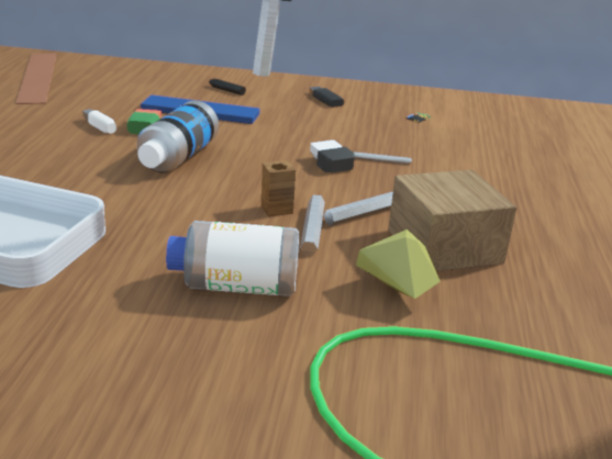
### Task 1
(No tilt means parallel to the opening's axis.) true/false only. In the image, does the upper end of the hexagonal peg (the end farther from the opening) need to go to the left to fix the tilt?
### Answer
true
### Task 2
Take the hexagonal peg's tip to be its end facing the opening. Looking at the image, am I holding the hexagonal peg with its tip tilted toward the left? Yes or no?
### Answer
Yes
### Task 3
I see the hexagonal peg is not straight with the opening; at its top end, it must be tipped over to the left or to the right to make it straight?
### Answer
It must be tipped to the left.
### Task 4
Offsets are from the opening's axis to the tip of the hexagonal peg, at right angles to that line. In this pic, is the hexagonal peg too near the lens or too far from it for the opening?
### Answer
Too near
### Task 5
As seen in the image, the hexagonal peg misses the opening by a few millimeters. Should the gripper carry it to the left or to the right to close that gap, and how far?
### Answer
To the right, 15 mm
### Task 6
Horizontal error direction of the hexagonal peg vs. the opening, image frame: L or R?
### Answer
L
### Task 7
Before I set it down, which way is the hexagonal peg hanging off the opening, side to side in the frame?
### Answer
Left
